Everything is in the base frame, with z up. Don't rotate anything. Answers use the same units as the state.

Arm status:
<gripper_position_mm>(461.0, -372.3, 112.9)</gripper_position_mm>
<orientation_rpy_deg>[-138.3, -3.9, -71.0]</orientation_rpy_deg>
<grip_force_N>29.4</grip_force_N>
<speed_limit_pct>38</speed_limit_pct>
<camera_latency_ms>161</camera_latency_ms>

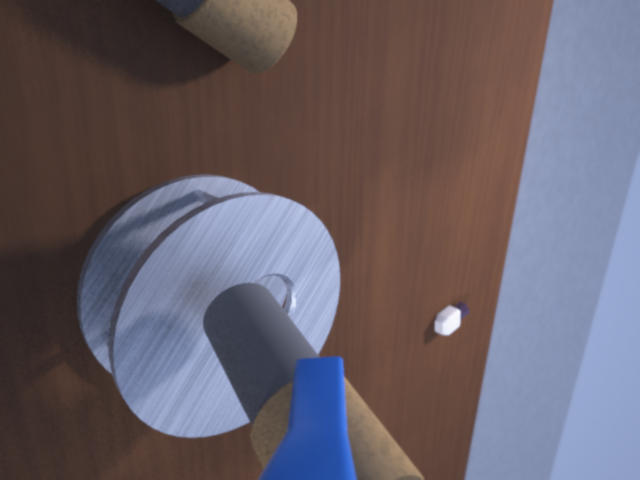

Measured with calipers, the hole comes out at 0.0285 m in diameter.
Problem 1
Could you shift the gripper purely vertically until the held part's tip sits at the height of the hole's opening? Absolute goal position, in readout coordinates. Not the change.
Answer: (461.0, -372.3, 100.9)
